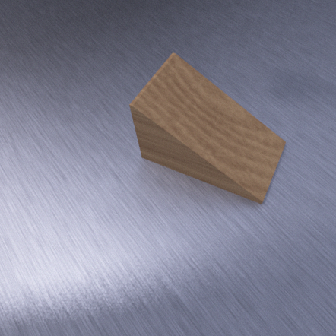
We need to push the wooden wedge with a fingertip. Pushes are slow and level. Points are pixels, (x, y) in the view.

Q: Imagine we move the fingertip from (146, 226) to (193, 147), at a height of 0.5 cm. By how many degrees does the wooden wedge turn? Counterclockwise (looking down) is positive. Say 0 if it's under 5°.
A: 0
